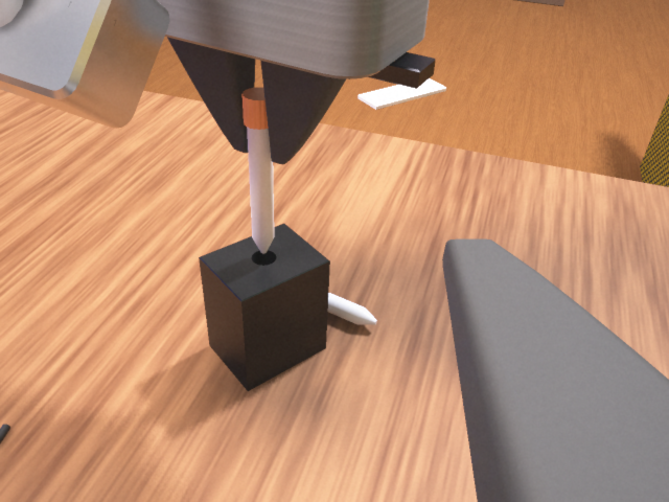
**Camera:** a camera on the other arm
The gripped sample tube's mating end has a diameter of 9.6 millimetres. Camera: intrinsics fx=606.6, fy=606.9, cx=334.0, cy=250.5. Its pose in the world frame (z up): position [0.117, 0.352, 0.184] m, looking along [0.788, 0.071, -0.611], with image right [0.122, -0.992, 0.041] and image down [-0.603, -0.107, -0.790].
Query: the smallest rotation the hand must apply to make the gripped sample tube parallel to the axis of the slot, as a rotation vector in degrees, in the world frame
[0, 0, 0]

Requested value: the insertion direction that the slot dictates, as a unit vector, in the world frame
[0.00, 0.00, -1.00]

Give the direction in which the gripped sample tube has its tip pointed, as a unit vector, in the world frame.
[0.00, 0.00, -1.00]

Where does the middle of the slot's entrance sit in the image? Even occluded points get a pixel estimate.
(263, 257)

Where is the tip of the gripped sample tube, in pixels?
(263, 251)

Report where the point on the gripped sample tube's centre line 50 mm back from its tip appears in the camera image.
(260, 151)

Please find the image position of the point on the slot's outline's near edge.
(264, 265)

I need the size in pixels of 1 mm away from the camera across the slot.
1.4

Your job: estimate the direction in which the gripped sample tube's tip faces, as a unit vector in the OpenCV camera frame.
[-0.05, 0.79, 0.61]

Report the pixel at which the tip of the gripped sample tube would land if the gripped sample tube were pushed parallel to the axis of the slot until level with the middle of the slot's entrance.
(263, 257)

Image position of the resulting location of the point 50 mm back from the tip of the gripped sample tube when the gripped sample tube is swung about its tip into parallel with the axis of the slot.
(259, 151)
